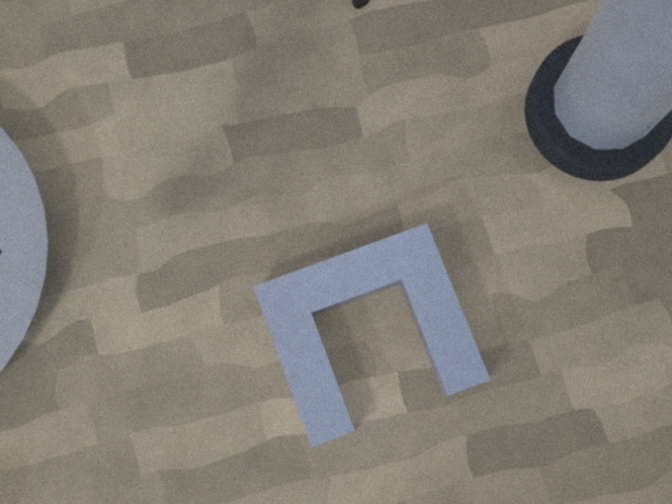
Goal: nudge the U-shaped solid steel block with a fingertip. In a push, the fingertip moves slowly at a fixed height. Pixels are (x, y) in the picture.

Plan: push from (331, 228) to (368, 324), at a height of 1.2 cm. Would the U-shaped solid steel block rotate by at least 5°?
No.
